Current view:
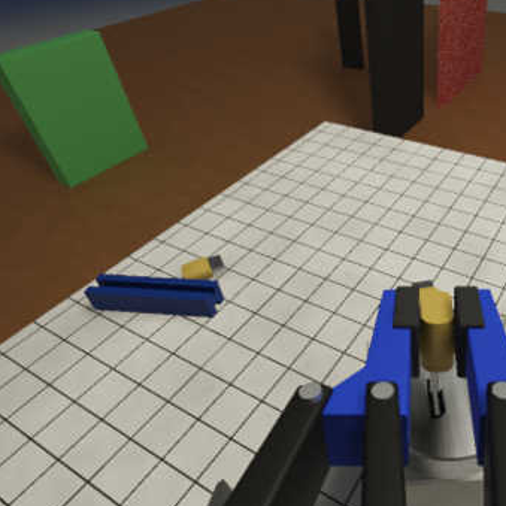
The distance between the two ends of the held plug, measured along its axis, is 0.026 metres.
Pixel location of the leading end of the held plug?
[436, 375]

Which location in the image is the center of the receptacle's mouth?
[435, 397]

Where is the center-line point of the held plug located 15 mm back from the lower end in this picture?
[436, 337]

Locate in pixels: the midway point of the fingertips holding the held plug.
[436, 311]

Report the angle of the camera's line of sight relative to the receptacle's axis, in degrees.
31

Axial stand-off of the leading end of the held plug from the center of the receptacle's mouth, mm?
13.0 mm

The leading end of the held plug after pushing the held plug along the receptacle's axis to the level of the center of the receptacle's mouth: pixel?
[435, 397]

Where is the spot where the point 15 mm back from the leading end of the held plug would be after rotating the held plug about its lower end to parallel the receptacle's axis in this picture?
[437, 346]

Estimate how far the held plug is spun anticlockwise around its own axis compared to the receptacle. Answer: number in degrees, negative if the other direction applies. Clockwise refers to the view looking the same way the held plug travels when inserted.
-5

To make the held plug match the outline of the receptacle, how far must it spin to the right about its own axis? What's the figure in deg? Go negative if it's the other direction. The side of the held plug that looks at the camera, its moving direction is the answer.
5

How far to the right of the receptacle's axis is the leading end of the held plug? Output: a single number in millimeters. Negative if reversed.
0.0

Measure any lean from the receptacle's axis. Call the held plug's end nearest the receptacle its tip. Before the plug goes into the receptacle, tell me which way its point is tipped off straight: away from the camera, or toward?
Toward

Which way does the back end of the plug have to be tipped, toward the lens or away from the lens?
Toward the lens

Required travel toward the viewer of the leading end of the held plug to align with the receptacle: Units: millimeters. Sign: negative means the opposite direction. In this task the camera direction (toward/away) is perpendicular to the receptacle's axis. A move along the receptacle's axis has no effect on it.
0.0
